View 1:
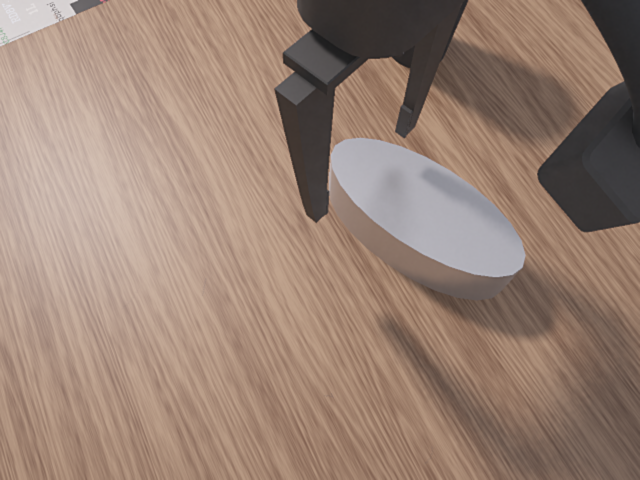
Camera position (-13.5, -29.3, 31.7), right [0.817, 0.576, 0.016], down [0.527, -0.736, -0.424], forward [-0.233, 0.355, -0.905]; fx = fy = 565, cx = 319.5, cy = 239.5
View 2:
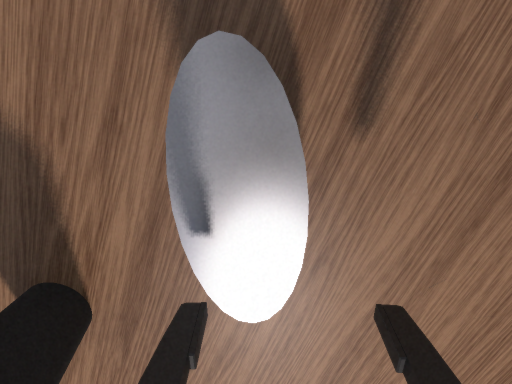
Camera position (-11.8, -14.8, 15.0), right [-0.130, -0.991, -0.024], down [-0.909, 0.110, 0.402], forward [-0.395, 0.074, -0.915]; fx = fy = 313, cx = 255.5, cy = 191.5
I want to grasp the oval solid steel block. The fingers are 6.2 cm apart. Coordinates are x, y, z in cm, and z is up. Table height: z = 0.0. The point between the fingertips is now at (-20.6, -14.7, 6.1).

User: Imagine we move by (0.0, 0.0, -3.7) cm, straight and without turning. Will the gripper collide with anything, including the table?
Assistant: Yes.

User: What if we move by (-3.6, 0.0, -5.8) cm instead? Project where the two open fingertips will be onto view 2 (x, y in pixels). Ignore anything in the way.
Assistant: (235, 282) and (341, 283)

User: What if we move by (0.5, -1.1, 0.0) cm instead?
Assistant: (235, 295) and (406, 297)

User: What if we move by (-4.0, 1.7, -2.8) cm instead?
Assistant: (198, 330) and (320, 332)

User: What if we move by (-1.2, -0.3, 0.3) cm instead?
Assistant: (220, 336) and (385, 339)
